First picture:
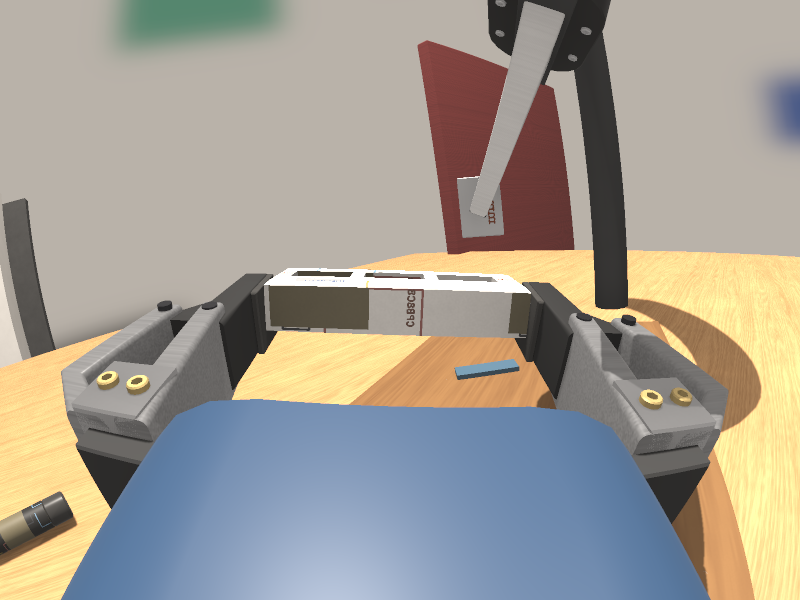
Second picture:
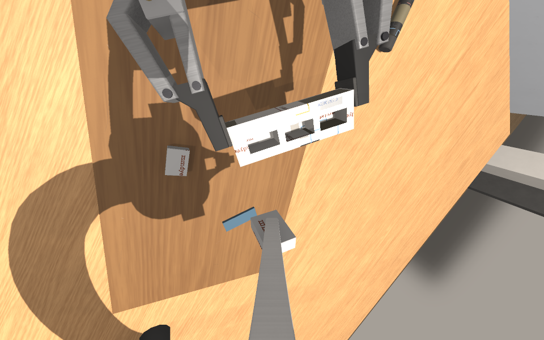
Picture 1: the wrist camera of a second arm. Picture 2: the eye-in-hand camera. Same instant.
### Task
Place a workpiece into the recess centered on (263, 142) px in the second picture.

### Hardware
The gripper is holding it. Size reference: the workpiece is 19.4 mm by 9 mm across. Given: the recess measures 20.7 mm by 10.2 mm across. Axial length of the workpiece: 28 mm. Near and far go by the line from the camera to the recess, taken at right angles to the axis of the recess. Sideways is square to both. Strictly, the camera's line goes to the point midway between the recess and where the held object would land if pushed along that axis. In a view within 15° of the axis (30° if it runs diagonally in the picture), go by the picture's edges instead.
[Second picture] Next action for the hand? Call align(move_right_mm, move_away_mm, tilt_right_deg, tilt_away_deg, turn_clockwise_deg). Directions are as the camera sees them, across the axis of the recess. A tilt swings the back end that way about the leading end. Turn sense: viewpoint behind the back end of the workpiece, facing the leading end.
align(22.7, -46.8, -7, -5, -12)
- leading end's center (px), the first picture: (483, 236)
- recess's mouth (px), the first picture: (466, 278)
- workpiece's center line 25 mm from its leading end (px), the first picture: (478, 183)
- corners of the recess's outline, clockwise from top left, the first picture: (435, 274), (491, 276), (498, 282), (438, 279)
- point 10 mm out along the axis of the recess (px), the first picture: (468, 249)
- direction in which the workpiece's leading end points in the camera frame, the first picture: [0.10, 0.97, 0.20]
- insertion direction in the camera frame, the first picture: [-0.04, 0.96, 0.26]
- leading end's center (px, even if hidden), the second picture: (263, 218)
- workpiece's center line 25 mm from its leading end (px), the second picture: (279, 244)
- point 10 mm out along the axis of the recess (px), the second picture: (267, 147)
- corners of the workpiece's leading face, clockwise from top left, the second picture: (250, 217), (275, 209), (275, 218), (251, 226)
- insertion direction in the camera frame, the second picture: [-0.28, -0.43, 0.86]
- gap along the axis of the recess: 11.6 mm
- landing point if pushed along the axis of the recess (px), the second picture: (259, 208)
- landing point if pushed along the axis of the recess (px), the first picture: (481, 260)
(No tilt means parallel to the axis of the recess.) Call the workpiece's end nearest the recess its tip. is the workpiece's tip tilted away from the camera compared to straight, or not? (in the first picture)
no
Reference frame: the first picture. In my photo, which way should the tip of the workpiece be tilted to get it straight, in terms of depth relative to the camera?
Away from the camera
